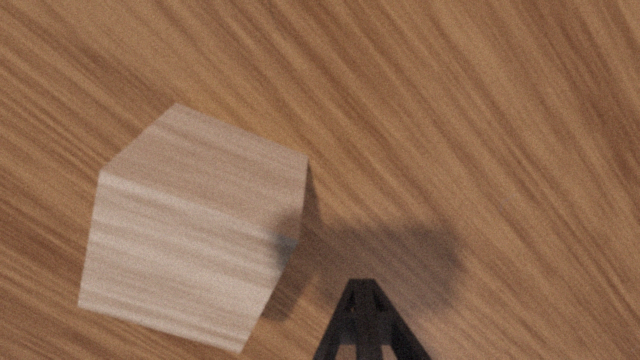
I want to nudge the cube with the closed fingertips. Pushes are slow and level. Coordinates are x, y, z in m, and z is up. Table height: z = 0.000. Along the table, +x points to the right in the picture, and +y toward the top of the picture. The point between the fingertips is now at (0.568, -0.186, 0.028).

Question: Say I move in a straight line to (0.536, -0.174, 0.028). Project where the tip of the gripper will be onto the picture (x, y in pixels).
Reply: (253, 255)

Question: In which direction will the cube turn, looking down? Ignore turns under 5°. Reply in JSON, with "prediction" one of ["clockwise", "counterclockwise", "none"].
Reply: {"prediction": "none"}

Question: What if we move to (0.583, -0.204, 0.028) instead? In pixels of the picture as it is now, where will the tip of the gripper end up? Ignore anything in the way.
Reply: (403, 326)
